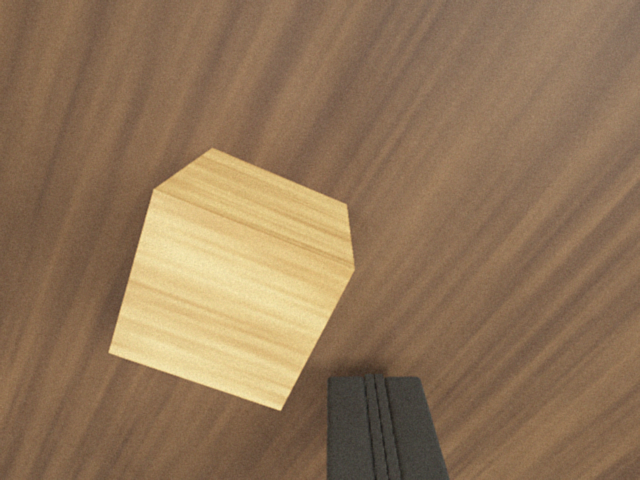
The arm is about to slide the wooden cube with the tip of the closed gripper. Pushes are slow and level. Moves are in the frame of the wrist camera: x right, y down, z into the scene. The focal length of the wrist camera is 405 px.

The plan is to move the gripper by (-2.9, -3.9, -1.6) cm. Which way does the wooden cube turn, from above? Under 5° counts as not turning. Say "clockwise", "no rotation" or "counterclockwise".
clockwise

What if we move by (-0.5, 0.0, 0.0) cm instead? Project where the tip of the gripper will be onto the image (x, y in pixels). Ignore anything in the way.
(351, 410)
